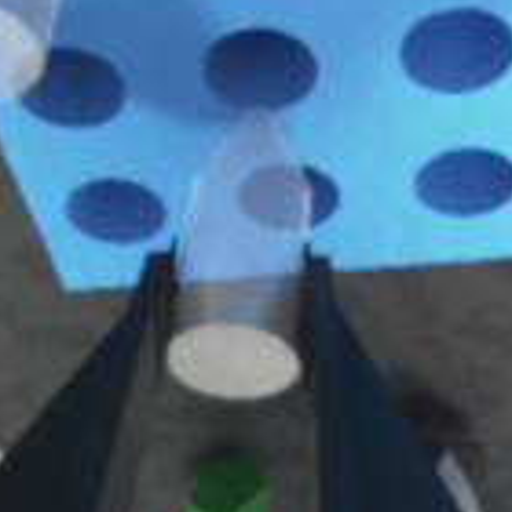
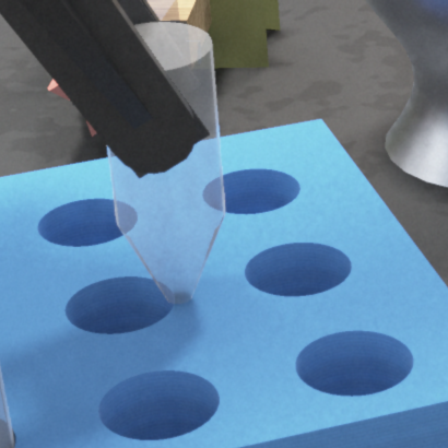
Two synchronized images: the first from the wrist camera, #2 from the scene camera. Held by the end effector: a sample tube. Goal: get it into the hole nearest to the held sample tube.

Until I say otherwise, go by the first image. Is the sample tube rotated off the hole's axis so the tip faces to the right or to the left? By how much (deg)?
3° right

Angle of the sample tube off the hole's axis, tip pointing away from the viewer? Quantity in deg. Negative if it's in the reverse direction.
-1

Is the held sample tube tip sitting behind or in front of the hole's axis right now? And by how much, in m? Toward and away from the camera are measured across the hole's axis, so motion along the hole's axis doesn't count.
0.0093 m behind

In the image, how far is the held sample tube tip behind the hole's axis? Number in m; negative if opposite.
0.0093

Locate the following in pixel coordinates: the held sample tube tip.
x=259, y=116

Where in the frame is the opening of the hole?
x=260, y=70

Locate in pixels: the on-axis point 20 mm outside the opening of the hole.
x=255, y=173

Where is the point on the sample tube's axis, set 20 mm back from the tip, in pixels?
x=248, y=220

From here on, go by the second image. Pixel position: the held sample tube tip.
x=179, y=296

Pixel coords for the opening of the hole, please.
x=120, y=304

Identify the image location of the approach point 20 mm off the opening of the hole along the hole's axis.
x=104, y=189

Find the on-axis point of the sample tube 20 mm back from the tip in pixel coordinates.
x=167, y=184

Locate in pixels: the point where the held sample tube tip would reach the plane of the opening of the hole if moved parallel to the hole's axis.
x=179, y=297

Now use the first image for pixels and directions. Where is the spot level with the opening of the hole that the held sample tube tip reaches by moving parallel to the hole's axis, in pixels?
x=259, y=115

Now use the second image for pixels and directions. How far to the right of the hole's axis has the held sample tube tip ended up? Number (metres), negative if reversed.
0.0093

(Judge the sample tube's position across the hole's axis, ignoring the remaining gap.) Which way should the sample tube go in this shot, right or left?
It should go left.
